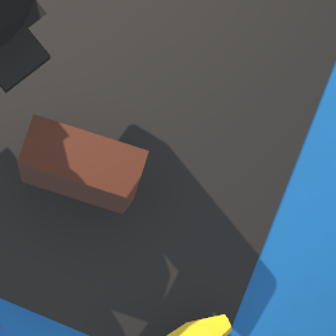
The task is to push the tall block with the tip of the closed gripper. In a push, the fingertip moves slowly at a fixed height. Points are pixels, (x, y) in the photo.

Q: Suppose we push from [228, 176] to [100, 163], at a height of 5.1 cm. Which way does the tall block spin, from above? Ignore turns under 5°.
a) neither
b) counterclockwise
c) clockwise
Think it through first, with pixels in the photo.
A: In the photo, it goes mostly left.
The center of mass is at [80, 167]. Projected to the push's height, it's at [81, 162].
The push's line passes through the center of mass.
Pushing left, through the center of mass, slides it with almost no turn.
Answer: a
